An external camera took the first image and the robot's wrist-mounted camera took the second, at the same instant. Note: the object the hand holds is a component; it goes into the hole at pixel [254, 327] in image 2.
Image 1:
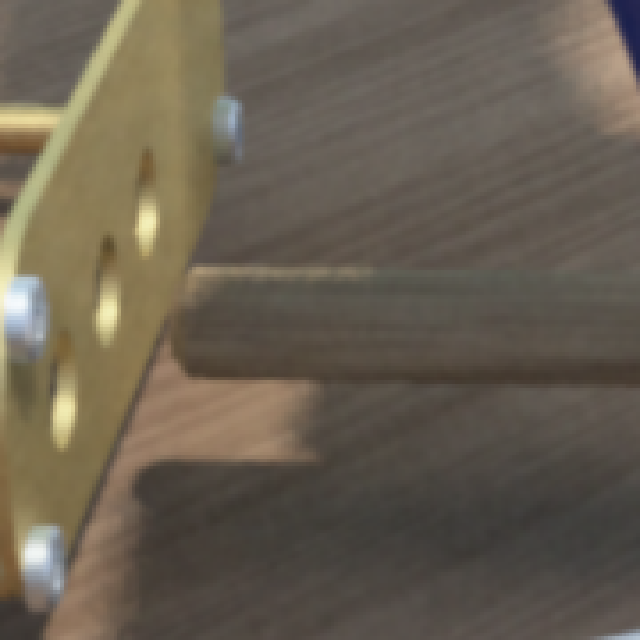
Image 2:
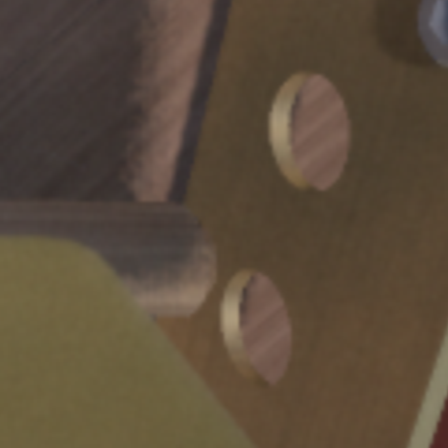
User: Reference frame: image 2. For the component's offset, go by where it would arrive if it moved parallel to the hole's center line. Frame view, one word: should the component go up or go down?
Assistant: down
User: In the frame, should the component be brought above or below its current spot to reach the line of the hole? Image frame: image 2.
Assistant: Below
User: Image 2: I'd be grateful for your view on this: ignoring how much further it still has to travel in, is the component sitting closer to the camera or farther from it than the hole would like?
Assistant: closer
